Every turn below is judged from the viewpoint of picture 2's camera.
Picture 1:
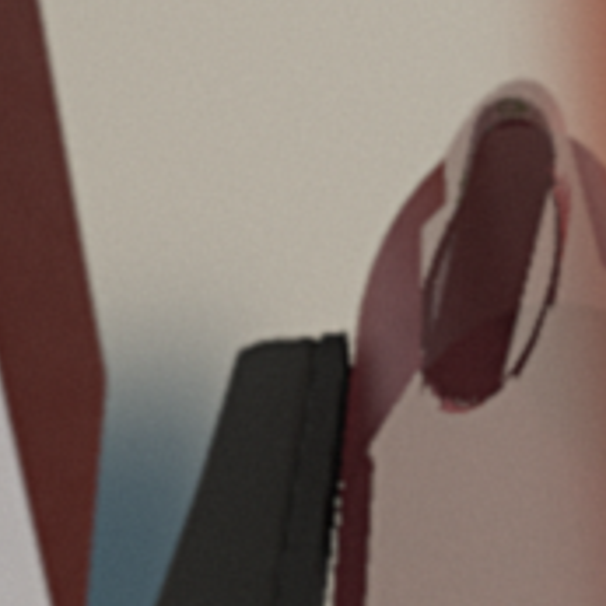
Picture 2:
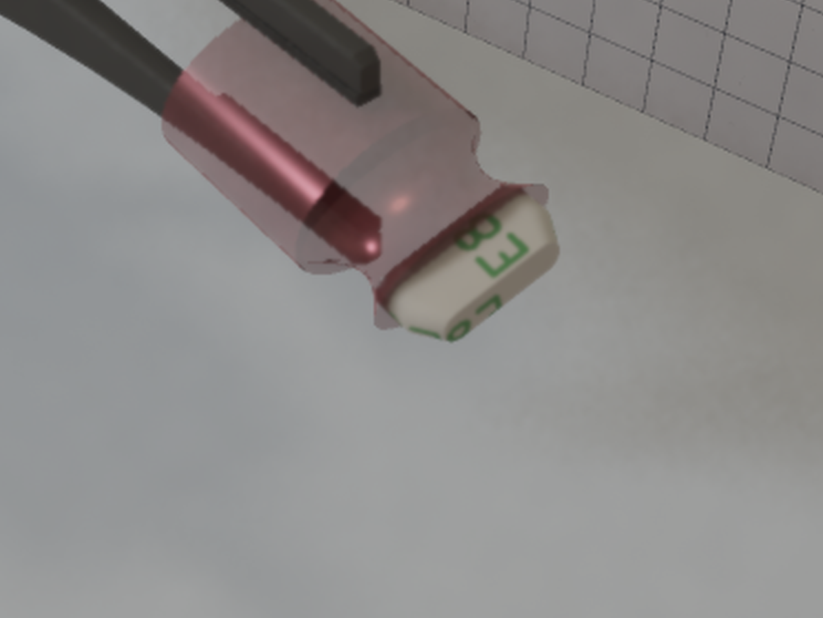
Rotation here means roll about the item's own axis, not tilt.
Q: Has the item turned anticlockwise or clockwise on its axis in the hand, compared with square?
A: Anticlockwise
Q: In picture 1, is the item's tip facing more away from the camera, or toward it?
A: Away
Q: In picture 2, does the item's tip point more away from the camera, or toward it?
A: Toward
